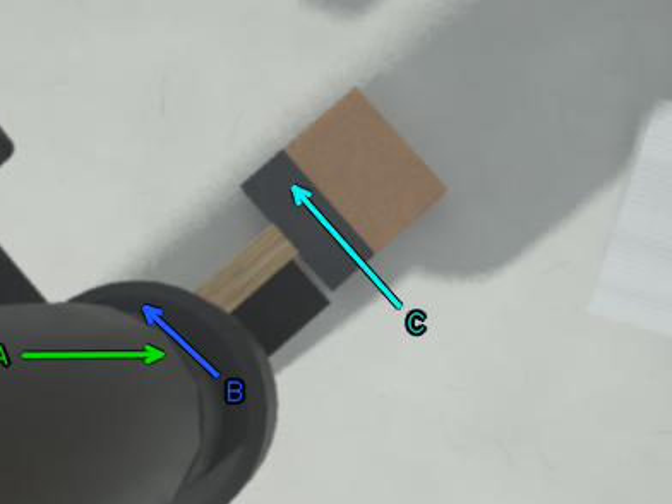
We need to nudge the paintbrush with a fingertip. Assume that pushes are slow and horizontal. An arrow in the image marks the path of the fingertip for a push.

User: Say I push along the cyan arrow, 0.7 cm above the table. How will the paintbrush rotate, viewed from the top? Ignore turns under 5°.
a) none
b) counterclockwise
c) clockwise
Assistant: b
